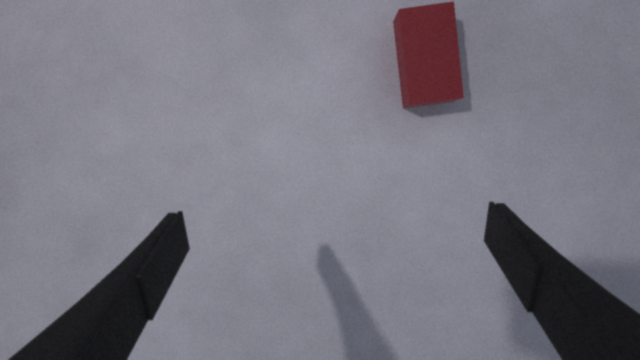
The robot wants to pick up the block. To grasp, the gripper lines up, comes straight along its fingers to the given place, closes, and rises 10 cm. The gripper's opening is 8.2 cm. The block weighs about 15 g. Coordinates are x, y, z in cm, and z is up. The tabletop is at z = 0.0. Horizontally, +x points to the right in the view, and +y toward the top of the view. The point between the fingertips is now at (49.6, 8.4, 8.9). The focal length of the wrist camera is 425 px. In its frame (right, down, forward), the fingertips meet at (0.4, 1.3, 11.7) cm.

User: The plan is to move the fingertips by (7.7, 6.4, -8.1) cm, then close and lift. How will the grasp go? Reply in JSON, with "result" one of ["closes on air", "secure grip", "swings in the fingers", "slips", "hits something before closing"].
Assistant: {"result": "hits something before closing"}

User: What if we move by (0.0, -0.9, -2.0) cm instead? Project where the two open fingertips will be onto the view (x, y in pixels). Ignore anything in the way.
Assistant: (207, 245) and (462, 238)
